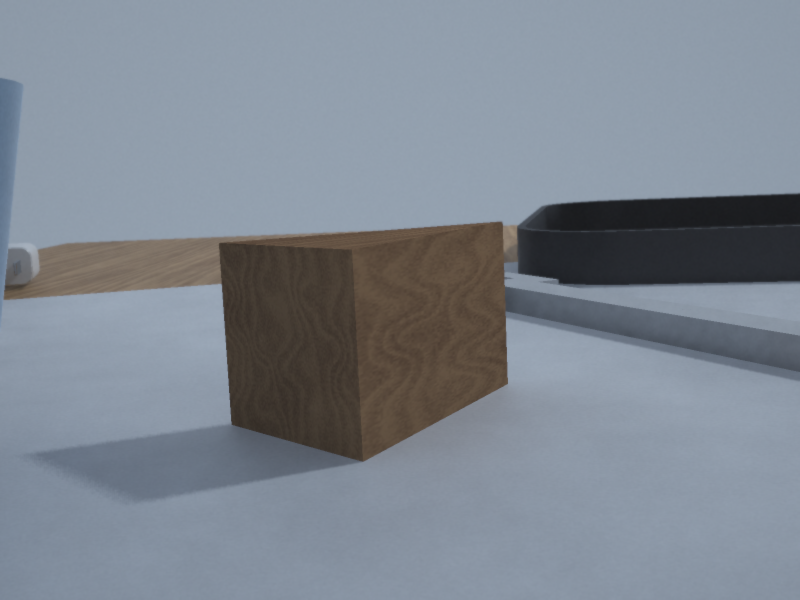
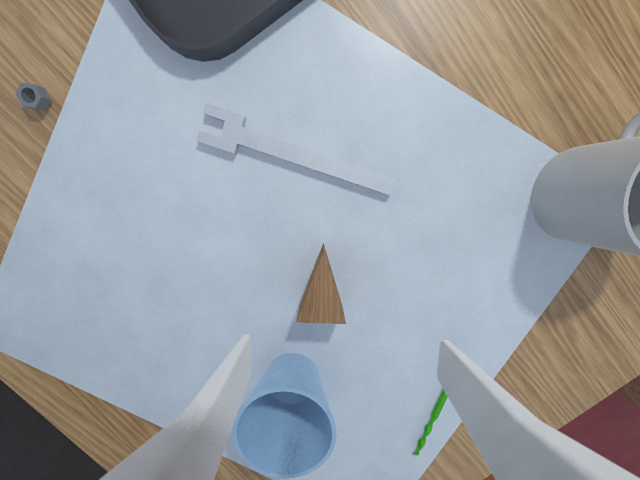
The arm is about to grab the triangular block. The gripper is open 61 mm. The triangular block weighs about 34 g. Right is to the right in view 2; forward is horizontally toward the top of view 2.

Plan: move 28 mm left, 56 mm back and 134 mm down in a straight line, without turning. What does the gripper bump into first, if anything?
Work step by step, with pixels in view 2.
Path of the gripper's tip: [345, 355] to [294, 325]
Height above the table: 191 mm to 58 mm
Nothing is in the way.
Answer: Nothing
